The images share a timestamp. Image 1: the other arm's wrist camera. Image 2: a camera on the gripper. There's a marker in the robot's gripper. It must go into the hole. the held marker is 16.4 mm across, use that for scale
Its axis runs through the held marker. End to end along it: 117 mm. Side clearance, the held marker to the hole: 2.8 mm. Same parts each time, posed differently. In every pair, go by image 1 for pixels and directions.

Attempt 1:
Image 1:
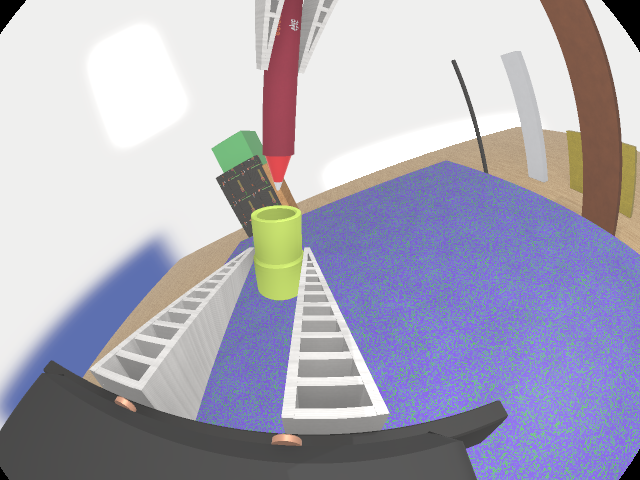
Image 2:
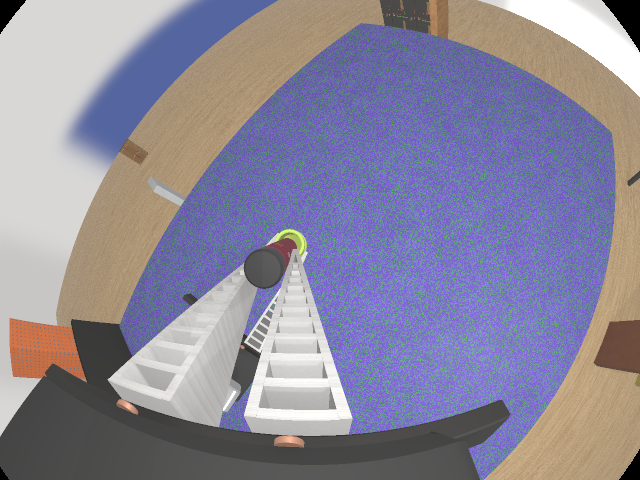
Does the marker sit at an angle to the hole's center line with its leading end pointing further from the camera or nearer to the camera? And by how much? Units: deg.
Further, 5 degrees

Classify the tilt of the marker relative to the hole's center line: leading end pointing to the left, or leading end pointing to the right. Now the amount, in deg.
Left, 2 degrees

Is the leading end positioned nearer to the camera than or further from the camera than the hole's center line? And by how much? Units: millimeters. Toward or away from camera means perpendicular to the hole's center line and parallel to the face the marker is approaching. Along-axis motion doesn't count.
Nearer, 1.5 mm
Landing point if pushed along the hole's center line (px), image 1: (279, 213)

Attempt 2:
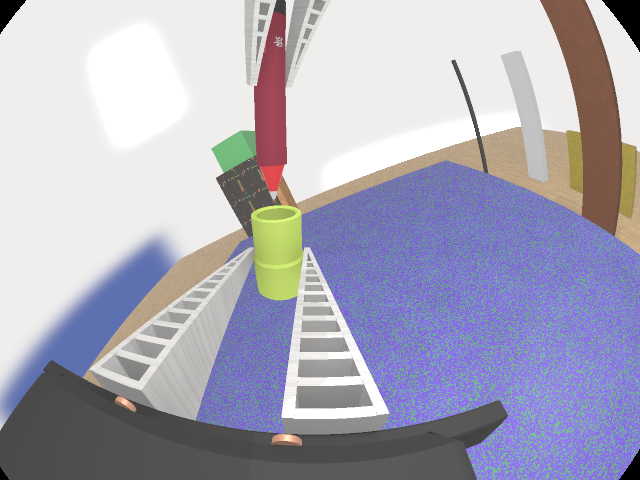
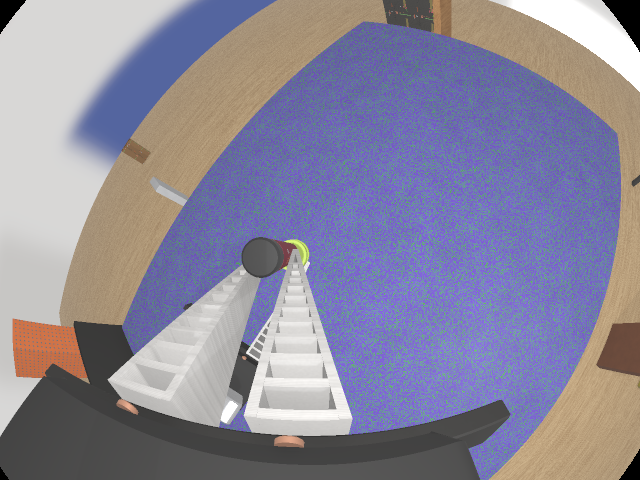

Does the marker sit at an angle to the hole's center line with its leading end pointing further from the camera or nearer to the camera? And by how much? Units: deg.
0 degrees

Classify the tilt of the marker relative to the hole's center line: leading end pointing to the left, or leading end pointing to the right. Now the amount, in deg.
0 degrees

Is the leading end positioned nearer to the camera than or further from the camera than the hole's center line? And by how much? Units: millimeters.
Further, 2.6 mm
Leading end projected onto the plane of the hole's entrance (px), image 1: (274, 211)

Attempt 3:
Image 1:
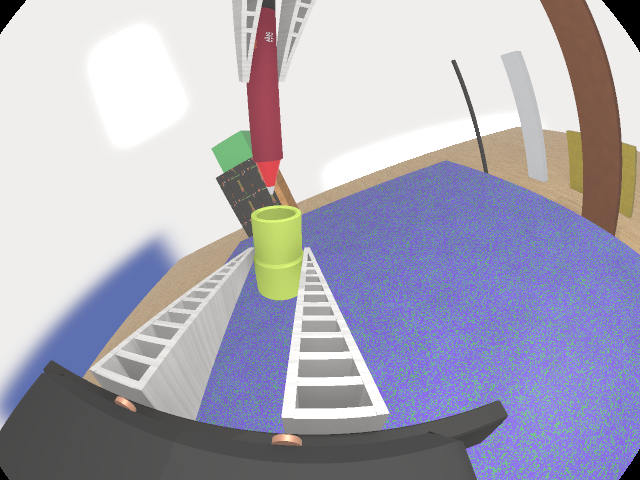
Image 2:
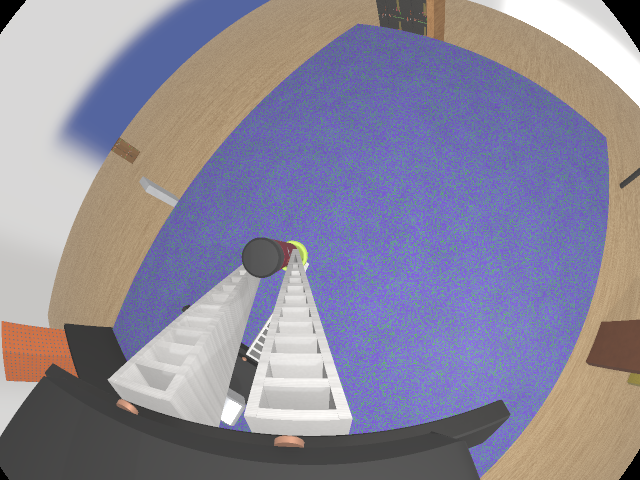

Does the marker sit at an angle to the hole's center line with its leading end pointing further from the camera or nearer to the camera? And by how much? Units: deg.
Further, 1 degree

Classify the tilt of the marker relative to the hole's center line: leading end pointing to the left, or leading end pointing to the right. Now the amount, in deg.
Right, 3 degrees

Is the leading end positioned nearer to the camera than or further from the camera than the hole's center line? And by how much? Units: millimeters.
Further, 3.5 mm
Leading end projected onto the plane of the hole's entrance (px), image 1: (272, 210)

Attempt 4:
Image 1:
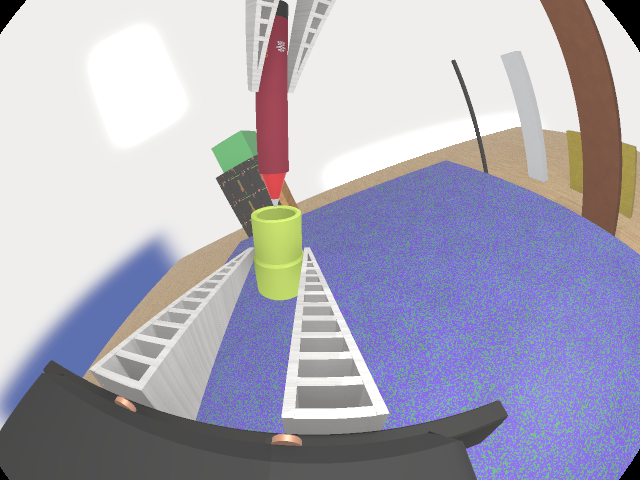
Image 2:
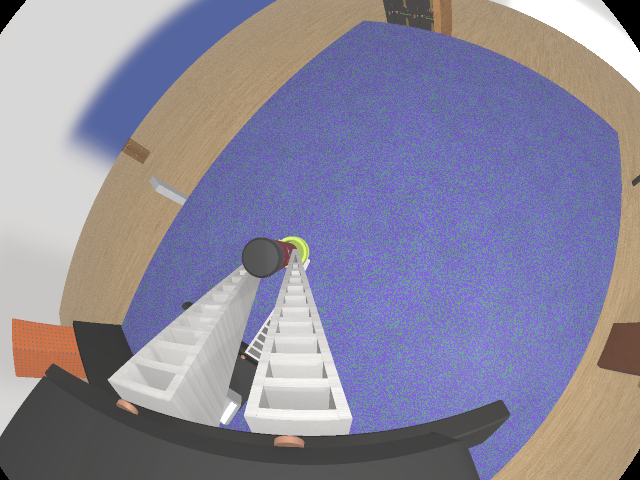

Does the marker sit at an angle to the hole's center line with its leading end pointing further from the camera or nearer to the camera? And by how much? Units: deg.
0 degrees

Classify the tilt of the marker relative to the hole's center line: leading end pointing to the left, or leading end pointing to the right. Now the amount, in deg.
0 degrees

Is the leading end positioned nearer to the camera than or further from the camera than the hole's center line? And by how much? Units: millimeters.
0.0 mm
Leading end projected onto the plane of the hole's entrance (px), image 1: (275, 212)
